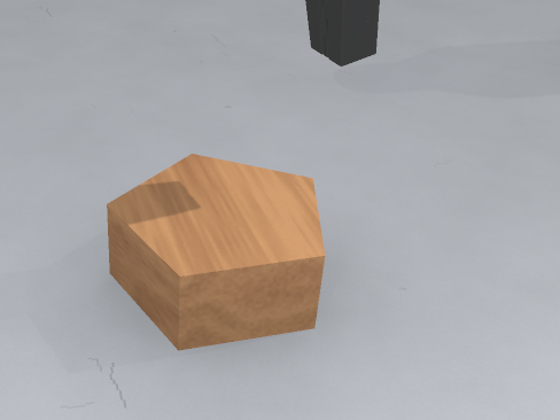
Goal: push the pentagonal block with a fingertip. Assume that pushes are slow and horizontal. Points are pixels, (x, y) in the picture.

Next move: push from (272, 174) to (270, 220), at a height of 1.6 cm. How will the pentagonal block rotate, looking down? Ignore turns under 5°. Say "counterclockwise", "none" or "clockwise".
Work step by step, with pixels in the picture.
In the picture, it goes mostly down.
The center of mass is at (220, 245). Projected to the push's height, it's at (221, 240).
The push's line passes right of the center of mass.
Pushing down, right of the center of mass, turns it clockwise.
Answer: clockwise
